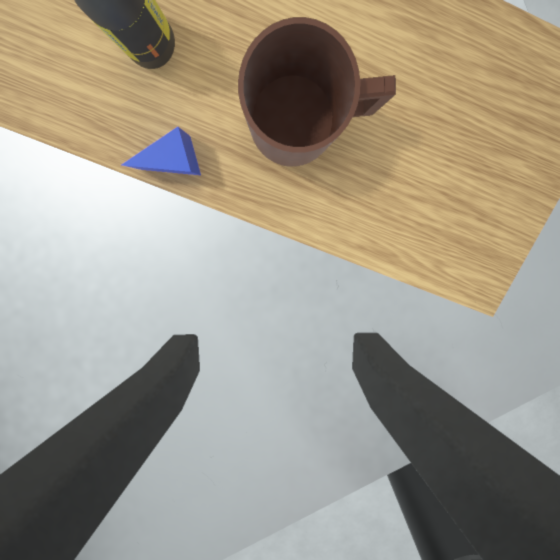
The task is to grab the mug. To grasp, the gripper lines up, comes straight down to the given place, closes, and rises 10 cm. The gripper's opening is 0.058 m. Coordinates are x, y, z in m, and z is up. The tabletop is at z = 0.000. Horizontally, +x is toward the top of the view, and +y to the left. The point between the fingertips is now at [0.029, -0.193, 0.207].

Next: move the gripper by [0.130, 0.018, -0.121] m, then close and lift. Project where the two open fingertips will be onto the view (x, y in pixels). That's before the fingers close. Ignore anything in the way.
[201, 83] and [291, 83]

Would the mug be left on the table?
No.
